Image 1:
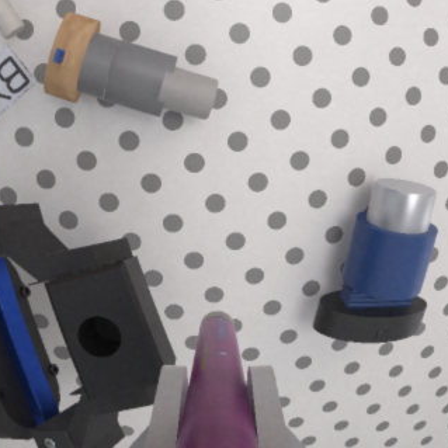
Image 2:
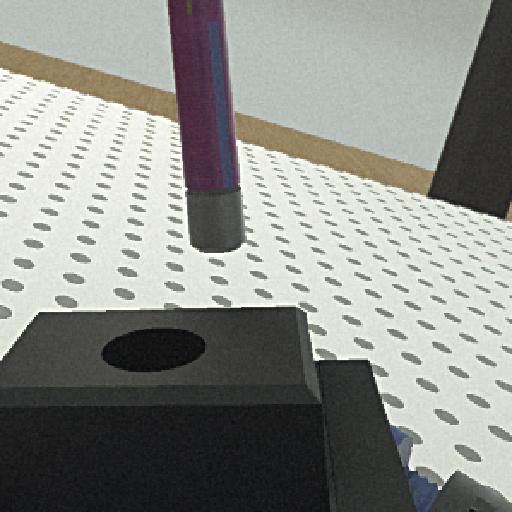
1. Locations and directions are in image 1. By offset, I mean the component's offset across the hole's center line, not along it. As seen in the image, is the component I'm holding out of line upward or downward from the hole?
upward
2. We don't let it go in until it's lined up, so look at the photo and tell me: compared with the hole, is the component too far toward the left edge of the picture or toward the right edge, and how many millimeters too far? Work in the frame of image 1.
Toward the right edge, 33.2 mm
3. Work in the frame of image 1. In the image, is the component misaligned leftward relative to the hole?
No
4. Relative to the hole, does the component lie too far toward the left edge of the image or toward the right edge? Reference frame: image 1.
It lies too far toward the right edge.
